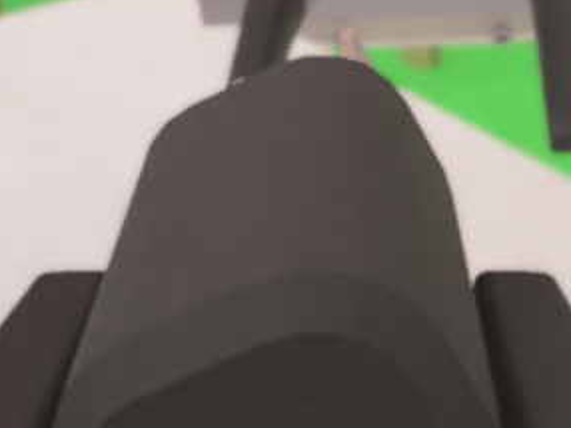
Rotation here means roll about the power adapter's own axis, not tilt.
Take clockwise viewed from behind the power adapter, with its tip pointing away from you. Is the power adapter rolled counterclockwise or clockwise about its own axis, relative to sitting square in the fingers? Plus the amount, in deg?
counterclockwise, 27°

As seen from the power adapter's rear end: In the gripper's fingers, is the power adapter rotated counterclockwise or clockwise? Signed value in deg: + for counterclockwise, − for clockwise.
27
